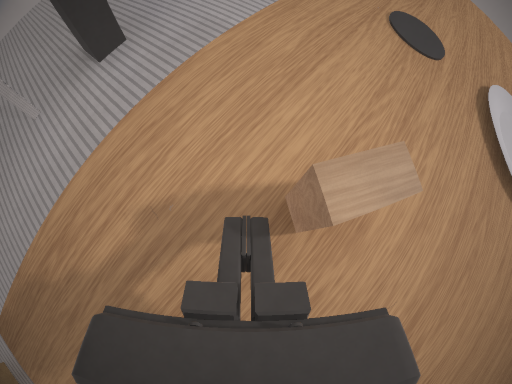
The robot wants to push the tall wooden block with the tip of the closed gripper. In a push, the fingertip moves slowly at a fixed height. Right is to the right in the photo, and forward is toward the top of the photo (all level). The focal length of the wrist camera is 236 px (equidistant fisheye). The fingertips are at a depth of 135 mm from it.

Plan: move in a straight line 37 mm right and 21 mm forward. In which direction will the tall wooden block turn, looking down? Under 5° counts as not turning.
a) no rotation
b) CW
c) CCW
b

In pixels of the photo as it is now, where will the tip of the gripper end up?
[308, 189]

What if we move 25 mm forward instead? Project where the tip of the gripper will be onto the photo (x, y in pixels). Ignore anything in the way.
[246, 182]

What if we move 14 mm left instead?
[222, 223]
